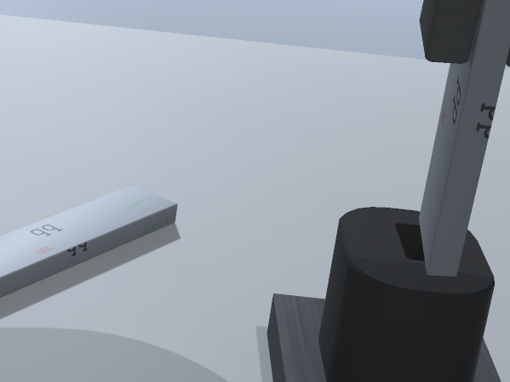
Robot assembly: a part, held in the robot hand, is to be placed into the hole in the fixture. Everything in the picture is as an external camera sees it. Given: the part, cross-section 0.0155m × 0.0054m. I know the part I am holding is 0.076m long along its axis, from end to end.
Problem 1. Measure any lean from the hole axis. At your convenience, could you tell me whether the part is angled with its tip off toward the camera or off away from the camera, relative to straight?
Away

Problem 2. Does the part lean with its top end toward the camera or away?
toward

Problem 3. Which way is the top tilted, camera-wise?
Toward the camera.

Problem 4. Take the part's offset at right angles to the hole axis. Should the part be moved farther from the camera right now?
Yes

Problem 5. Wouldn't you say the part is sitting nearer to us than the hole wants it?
Yes

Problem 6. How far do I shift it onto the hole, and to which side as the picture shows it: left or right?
4 mm to the left
